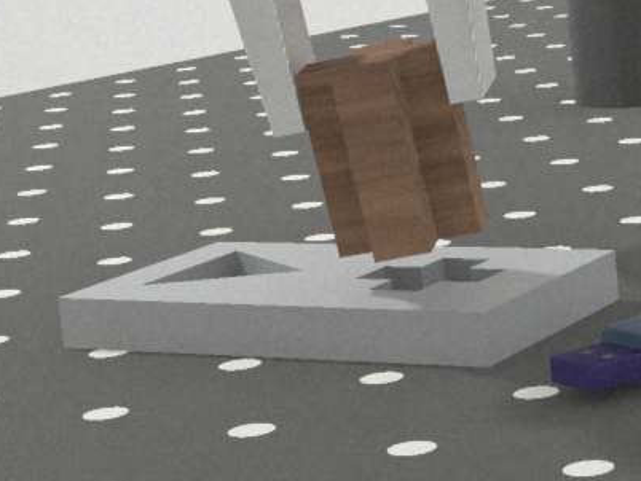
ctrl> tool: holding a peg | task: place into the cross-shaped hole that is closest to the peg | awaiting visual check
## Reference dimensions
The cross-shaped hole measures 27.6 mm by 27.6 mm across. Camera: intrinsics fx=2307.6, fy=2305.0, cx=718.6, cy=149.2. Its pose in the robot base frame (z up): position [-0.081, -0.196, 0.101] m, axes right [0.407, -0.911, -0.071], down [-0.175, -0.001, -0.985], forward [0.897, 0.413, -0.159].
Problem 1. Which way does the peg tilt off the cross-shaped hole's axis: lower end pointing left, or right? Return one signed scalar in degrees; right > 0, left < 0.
8
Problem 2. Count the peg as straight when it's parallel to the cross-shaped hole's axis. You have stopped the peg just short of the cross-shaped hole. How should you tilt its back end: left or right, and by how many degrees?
Right, 8°
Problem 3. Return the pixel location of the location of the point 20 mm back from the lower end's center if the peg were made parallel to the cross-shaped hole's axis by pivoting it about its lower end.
x=405, y=133
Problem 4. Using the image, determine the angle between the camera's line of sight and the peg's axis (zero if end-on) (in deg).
76
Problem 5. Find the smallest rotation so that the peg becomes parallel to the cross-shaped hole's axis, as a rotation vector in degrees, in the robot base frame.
[5, 7, 0]
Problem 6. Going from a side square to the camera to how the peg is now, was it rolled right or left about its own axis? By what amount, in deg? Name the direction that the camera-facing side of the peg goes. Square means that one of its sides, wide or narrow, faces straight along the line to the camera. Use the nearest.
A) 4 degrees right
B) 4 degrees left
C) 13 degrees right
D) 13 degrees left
D
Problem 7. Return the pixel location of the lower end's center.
x=415, y=237
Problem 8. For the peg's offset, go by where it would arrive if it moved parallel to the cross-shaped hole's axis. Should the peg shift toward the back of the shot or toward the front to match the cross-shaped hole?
Toward the back
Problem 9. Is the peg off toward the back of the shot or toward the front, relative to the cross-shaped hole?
Toward the front
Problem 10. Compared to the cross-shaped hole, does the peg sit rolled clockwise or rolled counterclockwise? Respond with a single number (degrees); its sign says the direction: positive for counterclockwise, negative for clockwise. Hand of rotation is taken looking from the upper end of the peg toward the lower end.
21
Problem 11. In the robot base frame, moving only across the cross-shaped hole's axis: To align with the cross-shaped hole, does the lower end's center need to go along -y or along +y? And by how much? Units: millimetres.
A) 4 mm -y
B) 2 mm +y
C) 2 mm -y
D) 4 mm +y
B
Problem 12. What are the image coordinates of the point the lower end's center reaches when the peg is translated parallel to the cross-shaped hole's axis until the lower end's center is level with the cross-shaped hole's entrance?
x=419, y=282
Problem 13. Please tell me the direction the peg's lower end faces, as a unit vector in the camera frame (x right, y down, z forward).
[0.20, 0.95, 0.23]
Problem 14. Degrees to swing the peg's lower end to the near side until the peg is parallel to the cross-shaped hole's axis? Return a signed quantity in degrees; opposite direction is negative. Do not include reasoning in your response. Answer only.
3
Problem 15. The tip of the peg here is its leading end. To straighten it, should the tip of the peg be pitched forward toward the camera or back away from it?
The tip should be pitched forward toward the camera.
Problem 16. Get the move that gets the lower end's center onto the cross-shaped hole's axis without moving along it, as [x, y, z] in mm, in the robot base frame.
[7.0, 1.7, 0.0]
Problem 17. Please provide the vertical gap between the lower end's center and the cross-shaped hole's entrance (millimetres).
9
